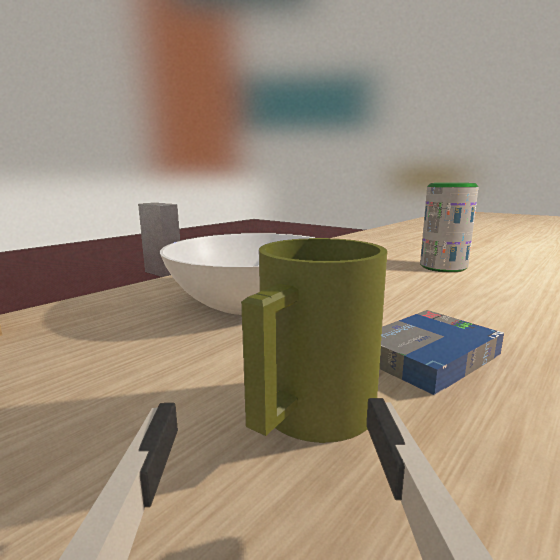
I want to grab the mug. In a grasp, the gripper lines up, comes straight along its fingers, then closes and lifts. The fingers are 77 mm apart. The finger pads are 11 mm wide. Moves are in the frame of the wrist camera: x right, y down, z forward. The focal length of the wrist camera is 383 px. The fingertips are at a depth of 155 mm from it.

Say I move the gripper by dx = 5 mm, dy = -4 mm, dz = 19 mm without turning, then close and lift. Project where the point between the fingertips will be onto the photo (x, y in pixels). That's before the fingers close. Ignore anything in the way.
(284, 391)

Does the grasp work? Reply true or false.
false
